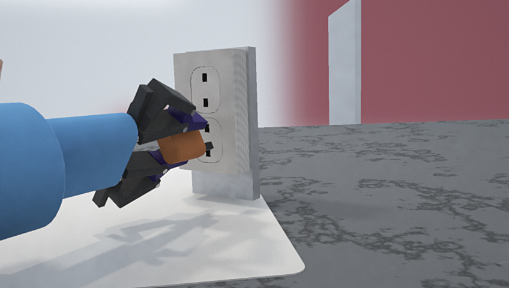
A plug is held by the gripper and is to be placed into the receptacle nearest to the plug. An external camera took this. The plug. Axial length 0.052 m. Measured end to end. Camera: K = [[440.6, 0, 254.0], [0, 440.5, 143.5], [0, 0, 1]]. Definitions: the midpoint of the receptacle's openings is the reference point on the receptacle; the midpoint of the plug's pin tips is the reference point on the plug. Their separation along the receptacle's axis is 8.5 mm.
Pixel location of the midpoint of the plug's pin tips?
(206,133)
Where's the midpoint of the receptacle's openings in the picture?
(207,140)
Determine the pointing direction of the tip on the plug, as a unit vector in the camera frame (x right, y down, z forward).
[0.53, -0.13, 0.84]
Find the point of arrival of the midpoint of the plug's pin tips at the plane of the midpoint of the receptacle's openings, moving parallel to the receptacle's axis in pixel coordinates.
(212,132)
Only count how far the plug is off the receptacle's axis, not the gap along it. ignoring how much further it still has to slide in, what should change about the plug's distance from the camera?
make it farther
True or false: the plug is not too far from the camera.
True
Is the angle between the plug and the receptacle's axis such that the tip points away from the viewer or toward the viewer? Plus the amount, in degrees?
0 degrees
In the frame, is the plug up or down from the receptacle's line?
It's up from the line in the frame.
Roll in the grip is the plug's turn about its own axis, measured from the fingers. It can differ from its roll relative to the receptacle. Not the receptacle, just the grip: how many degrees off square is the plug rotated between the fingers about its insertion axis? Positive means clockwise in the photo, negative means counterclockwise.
31°
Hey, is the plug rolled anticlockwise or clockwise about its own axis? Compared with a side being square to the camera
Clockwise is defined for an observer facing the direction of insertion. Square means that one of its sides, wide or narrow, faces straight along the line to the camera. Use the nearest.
Anticlockwise
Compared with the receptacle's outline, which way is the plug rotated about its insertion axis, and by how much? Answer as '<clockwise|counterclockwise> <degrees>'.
counterclockwise 25
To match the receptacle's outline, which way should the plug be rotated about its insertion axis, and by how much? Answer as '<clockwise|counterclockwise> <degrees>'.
clockwise 25
